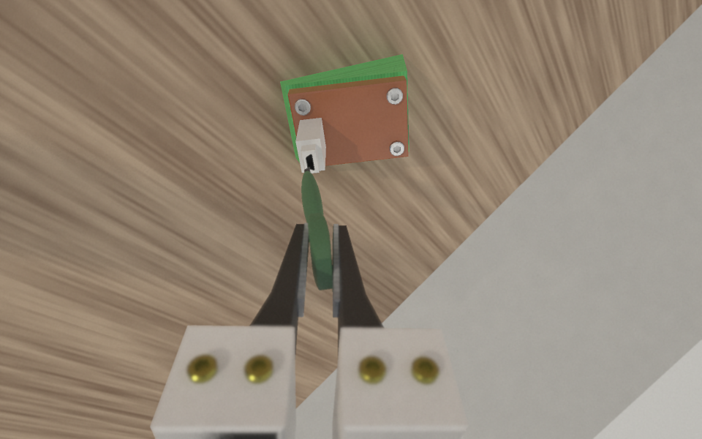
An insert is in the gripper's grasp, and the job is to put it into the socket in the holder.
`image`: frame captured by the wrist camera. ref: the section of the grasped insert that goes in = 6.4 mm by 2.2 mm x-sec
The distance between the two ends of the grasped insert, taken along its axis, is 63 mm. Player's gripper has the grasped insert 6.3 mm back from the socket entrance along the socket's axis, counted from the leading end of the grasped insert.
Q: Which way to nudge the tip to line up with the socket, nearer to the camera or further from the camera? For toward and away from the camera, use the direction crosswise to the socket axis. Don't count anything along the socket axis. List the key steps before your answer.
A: Tip at (307, 174), socket at (310, 162)
Gap along the axis ≈ 6.3 mm
Pushed straight in, it lands at (308, 167)
Its miss has a component of 4.6 px further from the camera
Scale that way ≈ 2.32 px/mm
Offset = 4.6 / 2.32 = 2.0 mm
Final answer: Nearer
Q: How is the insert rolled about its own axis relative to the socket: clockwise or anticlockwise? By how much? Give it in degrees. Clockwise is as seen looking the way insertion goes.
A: Clockwise, 5°
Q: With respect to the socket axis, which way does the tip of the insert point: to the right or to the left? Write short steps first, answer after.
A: Tip at (307, 174)
50 mm back along its center line: (319, 245)
If it were straight, that would be at (297, 261)
The difference has a component of 20.3 px to the right
At about 3.74 px/mm, that's 20.3 / 3.74 = 5.4 mm
Its tail end leans asin(5.4 / 50) = 6° that way, so its tip points to the left
Final answer: Left
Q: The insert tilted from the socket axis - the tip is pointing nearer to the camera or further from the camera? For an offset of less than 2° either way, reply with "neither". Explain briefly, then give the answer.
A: If it were straight, the insert would be seen about 28° from end-on
It's seen about 22° from end-on
Its tail end leans 28 - 22 = 6° nearer to the camera, so its tip points further from the camera
Final answer: Further
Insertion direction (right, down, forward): [-0.04, -0.57, 0.82]
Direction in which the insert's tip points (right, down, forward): [-0.16, -0.48, 0.86]
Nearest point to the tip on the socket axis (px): (309, 170)
